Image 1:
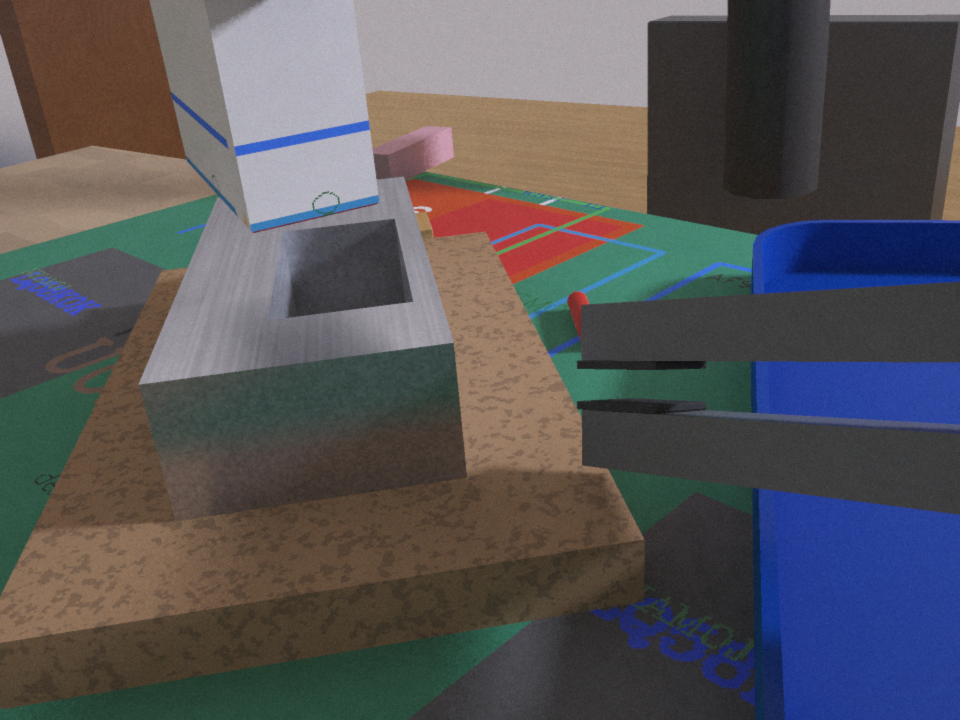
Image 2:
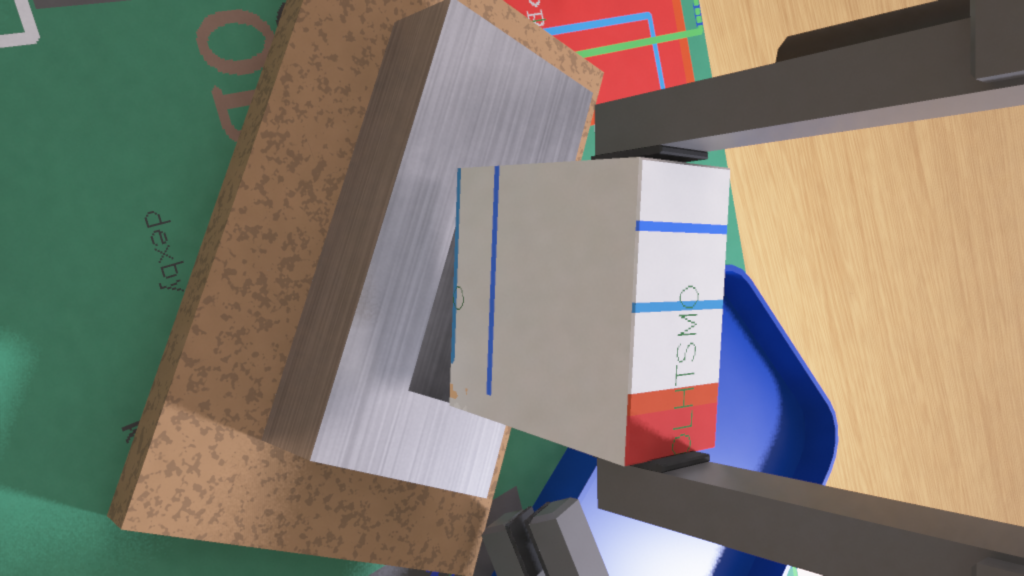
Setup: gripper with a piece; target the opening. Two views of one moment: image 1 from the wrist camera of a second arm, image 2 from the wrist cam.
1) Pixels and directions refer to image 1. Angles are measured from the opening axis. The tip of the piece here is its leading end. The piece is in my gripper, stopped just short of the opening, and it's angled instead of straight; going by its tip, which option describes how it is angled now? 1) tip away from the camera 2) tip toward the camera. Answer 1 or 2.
1
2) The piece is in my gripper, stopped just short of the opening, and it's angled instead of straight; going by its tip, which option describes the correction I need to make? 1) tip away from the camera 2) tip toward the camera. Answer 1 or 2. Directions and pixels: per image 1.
2
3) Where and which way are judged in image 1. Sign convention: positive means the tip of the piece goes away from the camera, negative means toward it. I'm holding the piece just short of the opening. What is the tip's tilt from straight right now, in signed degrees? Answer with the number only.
4
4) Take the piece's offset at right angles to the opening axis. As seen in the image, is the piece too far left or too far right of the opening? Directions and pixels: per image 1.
Too far left
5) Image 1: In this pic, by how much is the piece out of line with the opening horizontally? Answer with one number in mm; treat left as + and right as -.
+11.0 mm
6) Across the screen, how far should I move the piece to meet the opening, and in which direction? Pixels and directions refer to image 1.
11.0 mm to the right
